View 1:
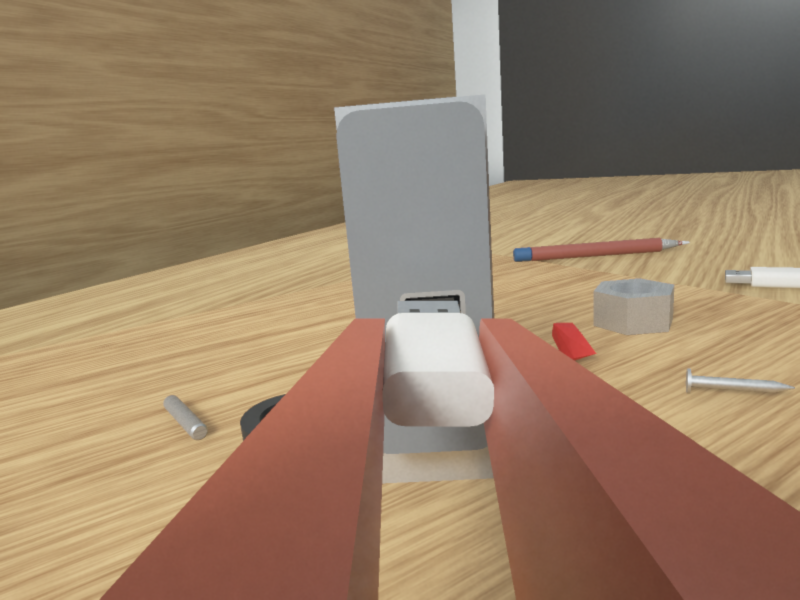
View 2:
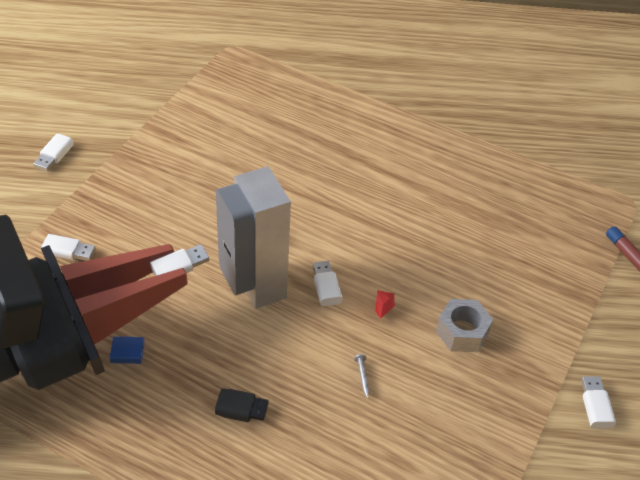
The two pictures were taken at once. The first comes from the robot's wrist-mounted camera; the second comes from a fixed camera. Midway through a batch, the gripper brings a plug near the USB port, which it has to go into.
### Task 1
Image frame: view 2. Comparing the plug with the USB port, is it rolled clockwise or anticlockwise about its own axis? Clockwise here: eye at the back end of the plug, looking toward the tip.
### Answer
Clockwise
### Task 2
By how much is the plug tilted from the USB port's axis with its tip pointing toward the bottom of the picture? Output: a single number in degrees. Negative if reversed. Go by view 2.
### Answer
-4.6
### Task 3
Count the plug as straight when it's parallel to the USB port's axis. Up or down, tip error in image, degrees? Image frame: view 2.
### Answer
Up 4.6°
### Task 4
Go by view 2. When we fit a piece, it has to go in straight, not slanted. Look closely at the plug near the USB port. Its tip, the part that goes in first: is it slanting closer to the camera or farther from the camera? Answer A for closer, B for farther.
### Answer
A
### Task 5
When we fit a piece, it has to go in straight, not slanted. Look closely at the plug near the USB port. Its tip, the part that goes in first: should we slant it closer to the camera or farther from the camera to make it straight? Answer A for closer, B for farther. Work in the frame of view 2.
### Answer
B
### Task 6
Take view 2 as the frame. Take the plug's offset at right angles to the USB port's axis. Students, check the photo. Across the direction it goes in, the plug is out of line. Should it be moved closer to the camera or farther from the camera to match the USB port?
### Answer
Farther
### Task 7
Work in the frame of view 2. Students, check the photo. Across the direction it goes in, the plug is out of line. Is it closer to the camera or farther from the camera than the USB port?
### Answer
Closer
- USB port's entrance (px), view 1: (432, 306)
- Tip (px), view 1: (427, 311)
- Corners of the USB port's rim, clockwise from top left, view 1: (404, 298), (459, 294), (461, 315), (406, 318)
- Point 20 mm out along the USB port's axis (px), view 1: (433, 335)
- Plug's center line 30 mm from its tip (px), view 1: (436, 381)
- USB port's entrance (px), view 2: (227, 250)
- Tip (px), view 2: (205, 252)
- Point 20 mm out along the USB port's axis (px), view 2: (198, 259)
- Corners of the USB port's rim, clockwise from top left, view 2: (223, 241), (231, 254), (231, 259), (224, 246)
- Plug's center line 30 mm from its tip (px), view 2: (162, 270)
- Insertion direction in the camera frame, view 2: [0.90, -0.30, 0.33]
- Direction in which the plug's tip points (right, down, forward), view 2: [0.88, -0.38, 0.29]
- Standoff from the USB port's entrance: 14.8 mm
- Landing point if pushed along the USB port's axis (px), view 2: (226, 245)
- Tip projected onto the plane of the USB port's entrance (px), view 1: (427, 292)
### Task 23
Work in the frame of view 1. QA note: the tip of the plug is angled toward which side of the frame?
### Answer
Left
